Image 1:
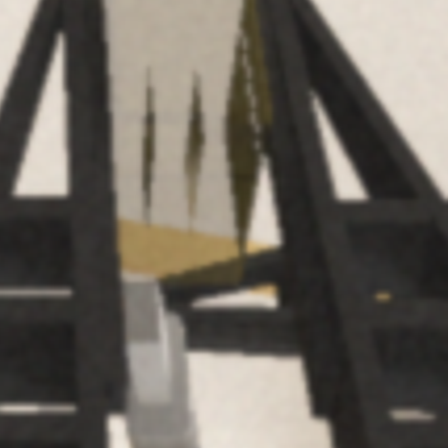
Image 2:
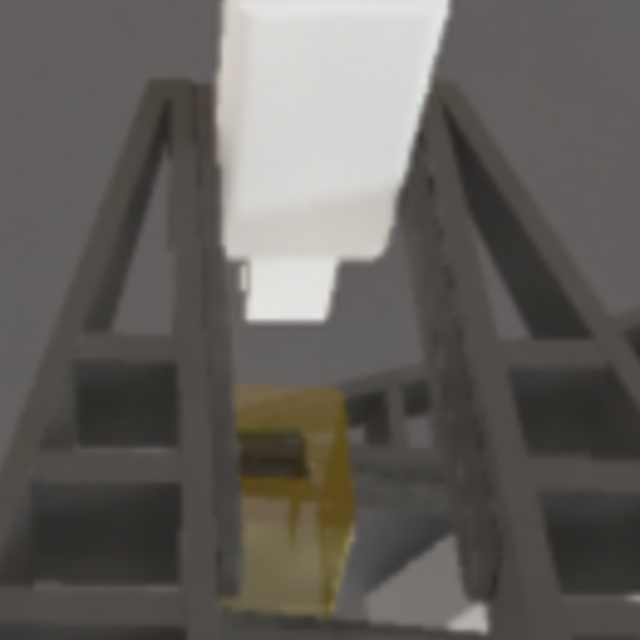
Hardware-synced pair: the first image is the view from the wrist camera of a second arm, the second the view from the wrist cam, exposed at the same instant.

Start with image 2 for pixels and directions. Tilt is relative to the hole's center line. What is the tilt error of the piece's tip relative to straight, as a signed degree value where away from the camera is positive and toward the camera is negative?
+7°

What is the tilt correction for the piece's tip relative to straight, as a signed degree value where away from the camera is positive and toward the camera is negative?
-7°

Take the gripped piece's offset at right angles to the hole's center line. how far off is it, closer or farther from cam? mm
farther, 0.8 mm

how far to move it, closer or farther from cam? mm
closer, 0.8 mm

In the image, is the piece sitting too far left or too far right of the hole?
Left

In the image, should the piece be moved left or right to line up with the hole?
Right
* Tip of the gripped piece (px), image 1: [141, 311]
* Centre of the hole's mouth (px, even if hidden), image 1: [165, 200]
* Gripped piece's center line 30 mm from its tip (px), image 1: [163, 420]
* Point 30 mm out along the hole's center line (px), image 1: [149, 347]
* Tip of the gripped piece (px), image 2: [283, 299]
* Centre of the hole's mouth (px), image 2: [269, 452]
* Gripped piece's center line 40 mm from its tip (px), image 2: [325, 33]
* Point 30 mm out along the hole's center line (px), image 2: [301, 266]
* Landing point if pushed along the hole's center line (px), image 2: [260, 440]
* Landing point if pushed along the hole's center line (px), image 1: [153, 192]
